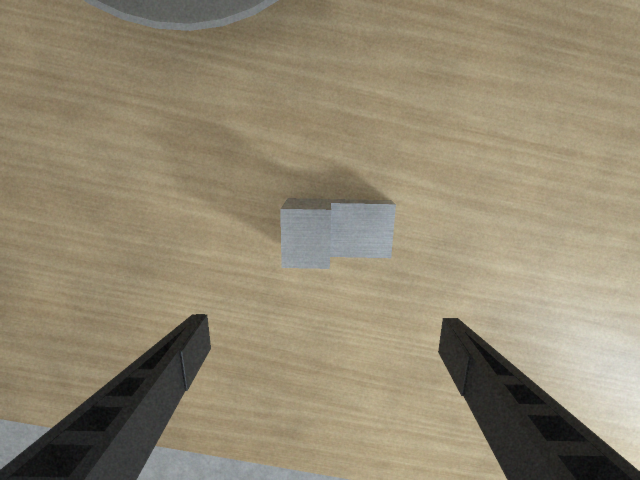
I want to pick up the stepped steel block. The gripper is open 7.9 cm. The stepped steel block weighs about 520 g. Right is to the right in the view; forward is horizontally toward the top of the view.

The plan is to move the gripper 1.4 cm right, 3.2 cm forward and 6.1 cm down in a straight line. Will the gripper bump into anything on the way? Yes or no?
No
